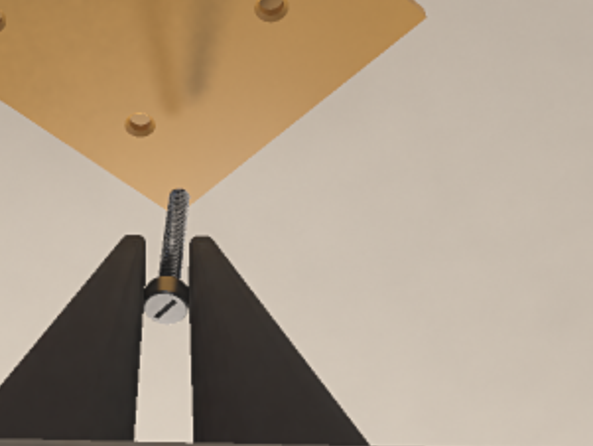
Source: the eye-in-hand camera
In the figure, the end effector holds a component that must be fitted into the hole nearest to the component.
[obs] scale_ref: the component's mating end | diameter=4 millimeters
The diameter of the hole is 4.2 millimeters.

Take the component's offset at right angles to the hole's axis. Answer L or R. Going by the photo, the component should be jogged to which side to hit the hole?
L
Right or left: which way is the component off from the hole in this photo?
It's off to the right.
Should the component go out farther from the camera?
No
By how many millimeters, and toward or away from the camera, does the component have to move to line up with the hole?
8 mm toward the camera.
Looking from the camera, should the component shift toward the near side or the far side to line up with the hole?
Near side
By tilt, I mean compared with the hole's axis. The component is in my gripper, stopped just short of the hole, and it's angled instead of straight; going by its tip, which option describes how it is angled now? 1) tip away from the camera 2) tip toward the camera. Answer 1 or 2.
1
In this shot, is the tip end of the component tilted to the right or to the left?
It's tilted to the right.
